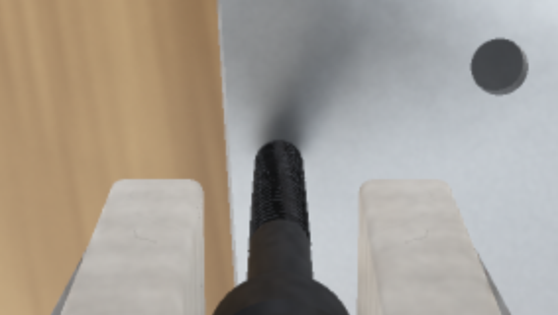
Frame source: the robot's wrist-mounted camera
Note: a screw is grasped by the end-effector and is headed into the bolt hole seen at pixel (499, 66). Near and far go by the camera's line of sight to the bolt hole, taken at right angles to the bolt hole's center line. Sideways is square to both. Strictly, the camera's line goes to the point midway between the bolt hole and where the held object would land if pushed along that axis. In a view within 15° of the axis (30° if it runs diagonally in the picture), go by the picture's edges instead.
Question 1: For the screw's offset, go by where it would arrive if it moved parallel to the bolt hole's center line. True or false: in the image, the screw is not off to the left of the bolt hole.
False

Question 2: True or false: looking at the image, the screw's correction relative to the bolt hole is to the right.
True

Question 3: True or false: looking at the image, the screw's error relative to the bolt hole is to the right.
False
